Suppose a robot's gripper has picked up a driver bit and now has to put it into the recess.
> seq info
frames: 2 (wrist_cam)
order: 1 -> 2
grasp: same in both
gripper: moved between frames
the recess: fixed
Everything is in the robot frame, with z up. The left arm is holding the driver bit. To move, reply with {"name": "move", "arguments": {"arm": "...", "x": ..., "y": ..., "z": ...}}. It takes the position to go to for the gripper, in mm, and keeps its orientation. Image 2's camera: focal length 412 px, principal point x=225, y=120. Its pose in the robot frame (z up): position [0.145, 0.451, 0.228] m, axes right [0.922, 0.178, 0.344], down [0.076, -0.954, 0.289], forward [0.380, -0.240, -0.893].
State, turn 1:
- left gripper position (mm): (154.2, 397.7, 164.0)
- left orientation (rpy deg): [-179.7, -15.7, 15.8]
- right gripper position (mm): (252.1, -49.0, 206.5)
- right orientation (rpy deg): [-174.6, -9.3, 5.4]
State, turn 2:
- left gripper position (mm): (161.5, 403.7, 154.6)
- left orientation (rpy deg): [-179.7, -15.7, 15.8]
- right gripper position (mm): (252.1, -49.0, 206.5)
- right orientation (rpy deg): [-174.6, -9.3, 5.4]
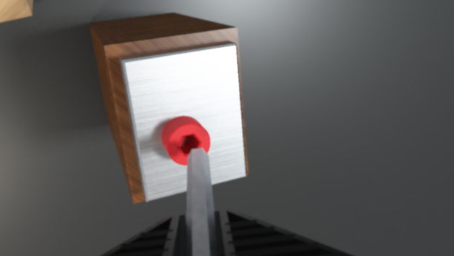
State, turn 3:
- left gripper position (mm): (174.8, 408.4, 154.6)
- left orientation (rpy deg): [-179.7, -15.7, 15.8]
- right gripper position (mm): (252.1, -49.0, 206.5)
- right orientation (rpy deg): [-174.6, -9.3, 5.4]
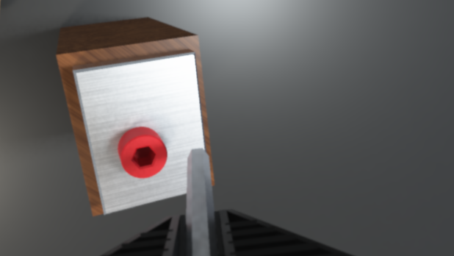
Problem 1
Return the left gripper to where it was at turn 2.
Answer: {"name": "move", "arguments": {"arm": "left", "x": 161.5, "y": 403.7, "z": 154.6}}

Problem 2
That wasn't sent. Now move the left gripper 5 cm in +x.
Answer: {"name": "move", "arguments": {"arm": "left", "x": 224.8, "y": 408.4, "z": 154.6}}
